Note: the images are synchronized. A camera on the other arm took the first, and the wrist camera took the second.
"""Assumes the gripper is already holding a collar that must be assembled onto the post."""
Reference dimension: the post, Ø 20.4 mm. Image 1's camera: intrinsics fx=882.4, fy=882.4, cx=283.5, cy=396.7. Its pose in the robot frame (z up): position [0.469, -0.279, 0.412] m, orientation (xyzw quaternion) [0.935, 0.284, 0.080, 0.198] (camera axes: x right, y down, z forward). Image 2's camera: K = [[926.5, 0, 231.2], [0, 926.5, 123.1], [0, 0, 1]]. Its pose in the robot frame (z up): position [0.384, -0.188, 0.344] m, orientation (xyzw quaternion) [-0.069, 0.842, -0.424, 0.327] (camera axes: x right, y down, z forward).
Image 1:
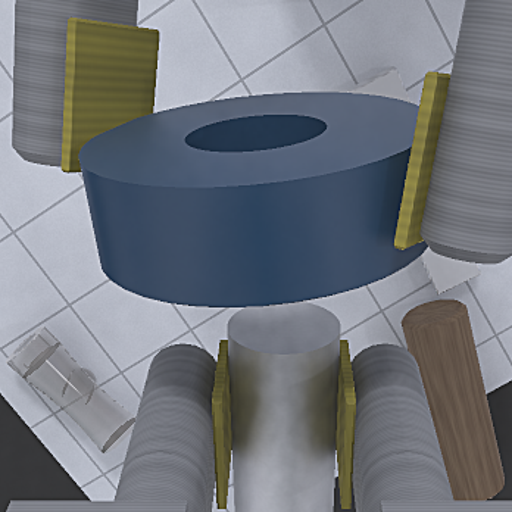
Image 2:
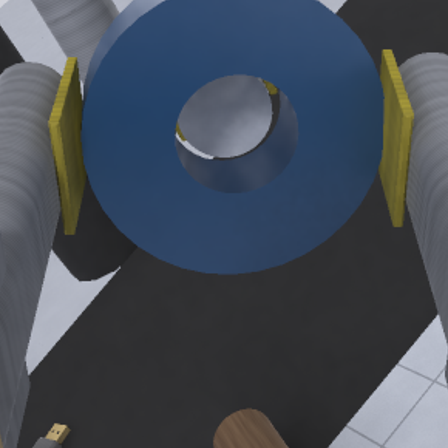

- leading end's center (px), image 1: (266, 237)
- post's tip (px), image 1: (283, 325)
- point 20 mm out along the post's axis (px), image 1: (283, 220)
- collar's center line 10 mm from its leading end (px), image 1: (260, 176)
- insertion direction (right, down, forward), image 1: [0.00, 0.84, 0.54]
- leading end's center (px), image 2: (224, 107)
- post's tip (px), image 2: (224, 112)
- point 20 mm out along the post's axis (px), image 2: (228, 144)
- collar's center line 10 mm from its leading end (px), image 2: (231, 123)
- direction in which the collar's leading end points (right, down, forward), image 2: [-0.14, -0.31, 0.94]
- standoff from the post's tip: 20 mm
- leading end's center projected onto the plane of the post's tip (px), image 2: (220, 79)
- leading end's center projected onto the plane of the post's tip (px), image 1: (267, 344)

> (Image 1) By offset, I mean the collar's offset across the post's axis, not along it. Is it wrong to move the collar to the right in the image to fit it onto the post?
No

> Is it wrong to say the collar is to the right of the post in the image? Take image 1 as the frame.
Yes

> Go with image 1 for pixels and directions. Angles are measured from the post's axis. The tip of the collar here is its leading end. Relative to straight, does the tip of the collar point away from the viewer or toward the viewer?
toward

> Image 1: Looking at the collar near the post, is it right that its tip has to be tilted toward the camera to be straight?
No

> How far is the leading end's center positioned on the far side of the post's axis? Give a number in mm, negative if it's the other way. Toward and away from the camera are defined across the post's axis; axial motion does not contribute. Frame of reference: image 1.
-7

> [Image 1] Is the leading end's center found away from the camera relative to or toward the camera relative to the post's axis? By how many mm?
7 mm toward

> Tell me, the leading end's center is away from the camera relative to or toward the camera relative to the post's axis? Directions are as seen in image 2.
toward

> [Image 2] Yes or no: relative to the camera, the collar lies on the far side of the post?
No
